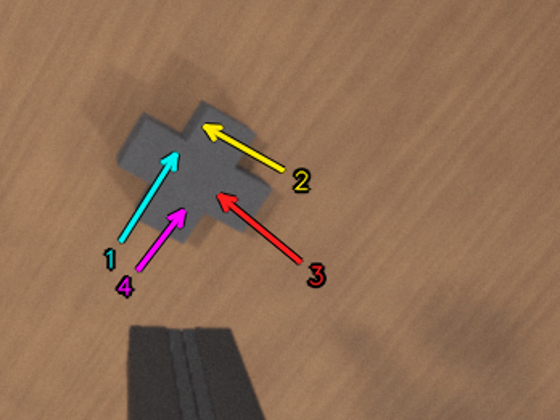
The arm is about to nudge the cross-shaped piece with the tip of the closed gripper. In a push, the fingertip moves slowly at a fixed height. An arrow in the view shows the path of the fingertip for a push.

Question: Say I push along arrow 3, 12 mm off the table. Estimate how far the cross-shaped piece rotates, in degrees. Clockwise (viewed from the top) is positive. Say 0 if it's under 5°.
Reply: 0
